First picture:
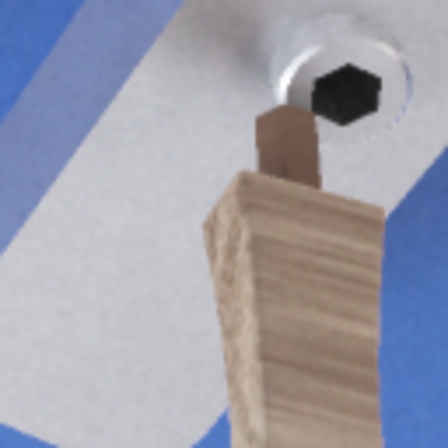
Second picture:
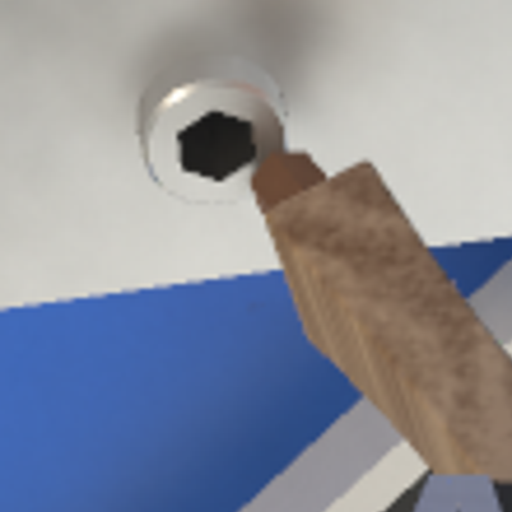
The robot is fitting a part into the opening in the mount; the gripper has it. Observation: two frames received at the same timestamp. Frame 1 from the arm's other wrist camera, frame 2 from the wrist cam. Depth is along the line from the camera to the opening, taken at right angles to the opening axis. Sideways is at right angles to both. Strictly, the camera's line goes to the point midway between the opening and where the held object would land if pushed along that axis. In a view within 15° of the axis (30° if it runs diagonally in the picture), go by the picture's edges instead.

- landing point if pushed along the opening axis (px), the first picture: [284, 119]
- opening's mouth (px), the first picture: [346, 95]
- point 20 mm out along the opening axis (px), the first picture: [411, 265]
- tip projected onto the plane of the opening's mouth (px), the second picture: [279, 172]
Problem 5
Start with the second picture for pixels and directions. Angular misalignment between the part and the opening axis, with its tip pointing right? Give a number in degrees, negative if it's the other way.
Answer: -15
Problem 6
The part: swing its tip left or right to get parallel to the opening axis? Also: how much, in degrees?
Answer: 15° right
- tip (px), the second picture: [281, 179]
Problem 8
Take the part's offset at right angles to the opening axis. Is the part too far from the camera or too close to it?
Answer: Too far from the camera, by 3 mm.
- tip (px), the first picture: [286, 124]
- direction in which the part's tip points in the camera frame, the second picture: [-0.34, -0.33, 0.88]
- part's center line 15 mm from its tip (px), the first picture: [296, 285]
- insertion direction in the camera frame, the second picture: [-0.08, -0.39, 0.92]
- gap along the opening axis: 1 mm
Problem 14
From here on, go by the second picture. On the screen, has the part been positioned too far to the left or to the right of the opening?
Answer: It has been positioned too far to the right.
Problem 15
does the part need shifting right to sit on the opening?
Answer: no
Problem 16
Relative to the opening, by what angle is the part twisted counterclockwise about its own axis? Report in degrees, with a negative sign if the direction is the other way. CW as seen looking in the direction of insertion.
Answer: +12
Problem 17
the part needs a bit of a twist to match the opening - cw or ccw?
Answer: cw
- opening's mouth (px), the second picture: [216, 146]
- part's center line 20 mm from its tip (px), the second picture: [419, 350]
